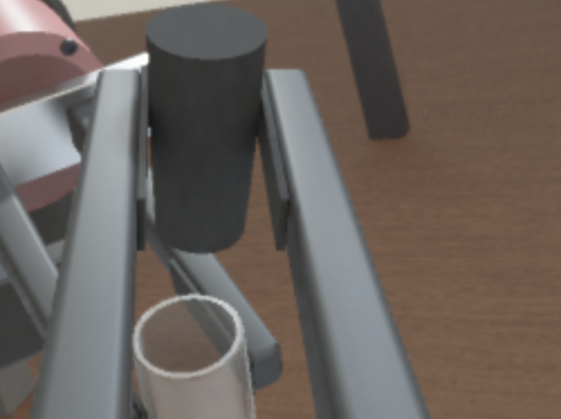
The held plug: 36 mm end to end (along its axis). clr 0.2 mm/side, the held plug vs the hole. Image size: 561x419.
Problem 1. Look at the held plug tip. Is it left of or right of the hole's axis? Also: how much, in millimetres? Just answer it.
right, 5.0 mm
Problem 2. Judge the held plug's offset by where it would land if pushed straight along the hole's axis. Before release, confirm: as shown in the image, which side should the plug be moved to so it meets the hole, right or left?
Left
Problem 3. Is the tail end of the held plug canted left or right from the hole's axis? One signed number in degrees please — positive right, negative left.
+8
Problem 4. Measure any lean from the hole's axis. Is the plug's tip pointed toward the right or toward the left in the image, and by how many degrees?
Toward the left, 8°
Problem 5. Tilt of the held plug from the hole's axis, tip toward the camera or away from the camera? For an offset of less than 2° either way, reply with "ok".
ok
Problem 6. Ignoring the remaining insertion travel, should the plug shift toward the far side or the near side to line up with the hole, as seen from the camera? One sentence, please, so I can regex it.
It should shift toward the far side.
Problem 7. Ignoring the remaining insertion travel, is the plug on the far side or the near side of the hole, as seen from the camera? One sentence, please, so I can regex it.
It is on the near side.
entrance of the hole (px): (187, 334)
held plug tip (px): (200, 223)
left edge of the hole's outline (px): (138, 342)
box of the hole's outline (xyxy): [138, 298, 236, 373]
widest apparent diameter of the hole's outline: 99 px
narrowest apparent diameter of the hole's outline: 73 px
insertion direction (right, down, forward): [0.12, 0.90, 0.42]
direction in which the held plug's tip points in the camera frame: [-0.02, 0.91, 0.42]
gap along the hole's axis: 24.9 mm
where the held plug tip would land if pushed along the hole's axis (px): (217, 338)
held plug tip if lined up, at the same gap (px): (168, 220)
